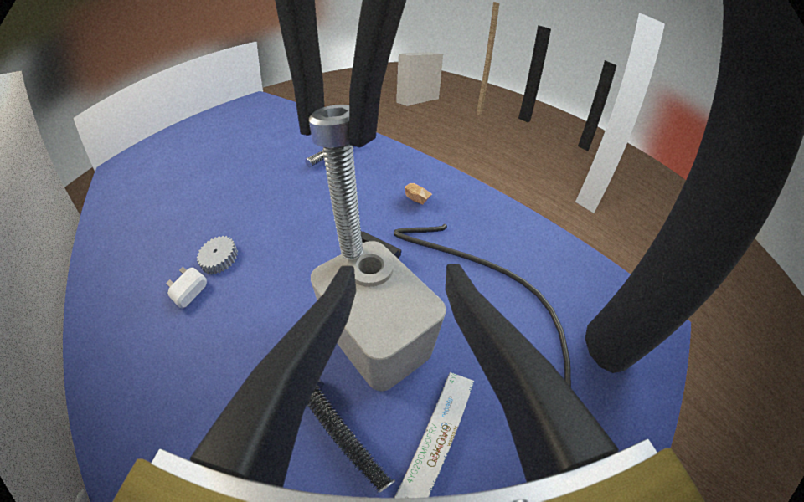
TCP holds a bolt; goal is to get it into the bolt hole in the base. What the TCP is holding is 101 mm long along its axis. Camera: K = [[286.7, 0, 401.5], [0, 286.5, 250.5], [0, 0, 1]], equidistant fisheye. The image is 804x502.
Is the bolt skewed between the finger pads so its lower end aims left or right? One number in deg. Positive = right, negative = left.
1

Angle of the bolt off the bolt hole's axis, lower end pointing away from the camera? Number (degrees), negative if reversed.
2

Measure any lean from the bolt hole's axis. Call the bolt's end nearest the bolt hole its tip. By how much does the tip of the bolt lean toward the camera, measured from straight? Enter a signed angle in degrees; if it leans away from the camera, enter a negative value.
-2°

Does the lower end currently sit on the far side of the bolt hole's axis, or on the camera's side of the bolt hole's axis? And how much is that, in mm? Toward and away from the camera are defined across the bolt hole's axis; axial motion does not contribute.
Far side, 10.0 mm

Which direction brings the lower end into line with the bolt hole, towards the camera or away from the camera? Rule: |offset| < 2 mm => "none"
Towards

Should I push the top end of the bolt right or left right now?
Right

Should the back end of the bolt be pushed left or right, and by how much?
Right, 2°

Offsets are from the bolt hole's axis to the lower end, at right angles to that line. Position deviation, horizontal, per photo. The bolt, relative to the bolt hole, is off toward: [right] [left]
Left

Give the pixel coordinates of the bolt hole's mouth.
(370, 264)

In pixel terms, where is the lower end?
(352, 251)

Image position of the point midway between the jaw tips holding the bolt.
(336, 134)

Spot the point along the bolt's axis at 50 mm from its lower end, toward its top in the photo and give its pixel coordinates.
(343, 194)

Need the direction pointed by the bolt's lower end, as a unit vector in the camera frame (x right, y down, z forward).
[-0.03, 0.66, 0.75]

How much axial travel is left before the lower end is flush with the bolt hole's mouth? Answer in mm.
3.2 mm

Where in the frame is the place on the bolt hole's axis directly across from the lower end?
(369, 260)

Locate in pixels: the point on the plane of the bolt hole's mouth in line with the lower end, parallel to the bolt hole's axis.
(352, 254)

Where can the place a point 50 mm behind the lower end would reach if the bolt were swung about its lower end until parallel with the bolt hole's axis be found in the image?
(345, 192)

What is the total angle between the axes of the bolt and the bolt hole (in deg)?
3°
